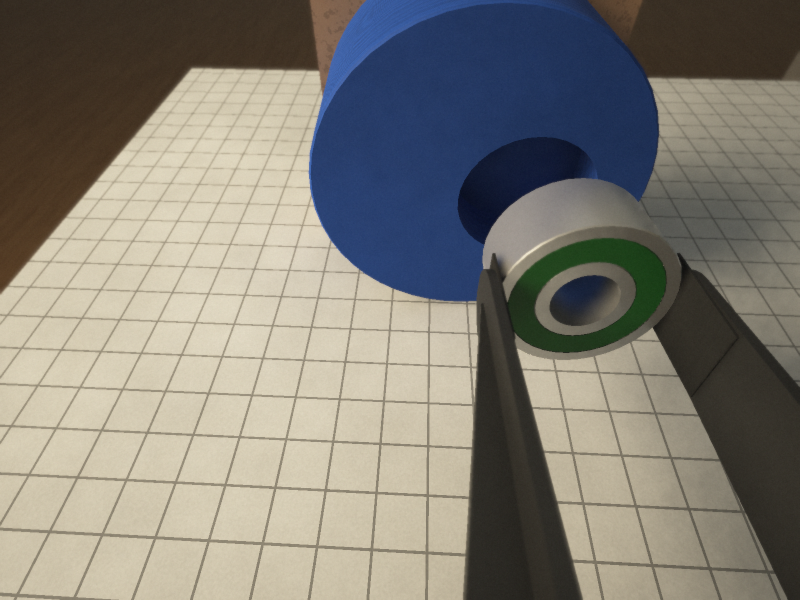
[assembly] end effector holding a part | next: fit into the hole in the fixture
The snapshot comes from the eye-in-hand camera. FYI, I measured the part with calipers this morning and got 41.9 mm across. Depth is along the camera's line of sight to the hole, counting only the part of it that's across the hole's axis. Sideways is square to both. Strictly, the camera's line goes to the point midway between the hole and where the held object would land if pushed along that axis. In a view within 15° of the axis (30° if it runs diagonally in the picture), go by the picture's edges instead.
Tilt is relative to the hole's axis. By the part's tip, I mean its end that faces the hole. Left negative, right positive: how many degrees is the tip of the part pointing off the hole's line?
-3°
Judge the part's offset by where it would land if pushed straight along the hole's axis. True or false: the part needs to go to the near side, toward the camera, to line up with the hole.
False
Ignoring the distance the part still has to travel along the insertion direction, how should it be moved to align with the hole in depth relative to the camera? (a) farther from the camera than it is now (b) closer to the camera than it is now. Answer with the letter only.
a
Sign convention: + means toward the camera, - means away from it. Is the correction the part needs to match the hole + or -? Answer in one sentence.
The correction is -.
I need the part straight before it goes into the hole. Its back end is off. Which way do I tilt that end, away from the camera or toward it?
Away from the camera.
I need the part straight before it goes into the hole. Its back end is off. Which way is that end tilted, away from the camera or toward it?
Toward the camera.
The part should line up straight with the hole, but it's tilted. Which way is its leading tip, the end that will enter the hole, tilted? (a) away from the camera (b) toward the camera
a
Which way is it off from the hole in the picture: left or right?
Right
